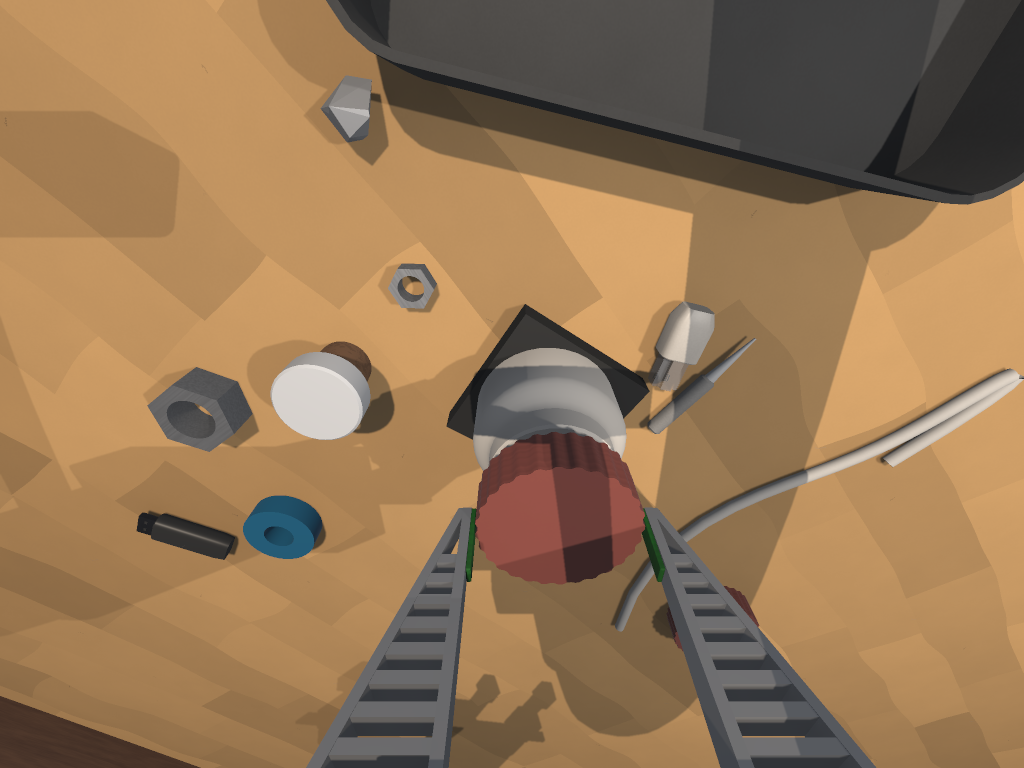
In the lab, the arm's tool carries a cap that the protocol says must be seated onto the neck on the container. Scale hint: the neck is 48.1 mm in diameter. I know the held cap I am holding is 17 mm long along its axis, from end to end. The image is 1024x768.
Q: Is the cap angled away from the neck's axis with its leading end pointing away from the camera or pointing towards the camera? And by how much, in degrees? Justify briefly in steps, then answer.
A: Leading end at (555, 493)
10 mm back along its center line: (557, 515)
If it were straight, that would be at (557, 515)
The difference has a component of 0.1 px away from the camera
At about 2.14 px/mm, that's 0.1 / 2.14 = 0.0 mm
Its tail end leans asin(0.0 / 10) = 0° that way
Answer: 0°
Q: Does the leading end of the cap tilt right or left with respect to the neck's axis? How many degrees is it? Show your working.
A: Leading end at (555, 493)
10 mm back along its center line: (557, 515)
If it were straight, that would be at (557, 515)
The difference has a component of 0.1 px right
At about 3.03 px/mm, that's 0.1 / 3.03 = 0.0 mm
Its tail end leans asin(0.0 / 10) = 0° that way
Answer: 0°
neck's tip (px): (553, 479)
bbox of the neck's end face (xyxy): [490, 428, 617, 523]
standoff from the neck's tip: 7.2 mm
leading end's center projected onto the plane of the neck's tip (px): (553, 479)
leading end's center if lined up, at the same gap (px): (555, 493)
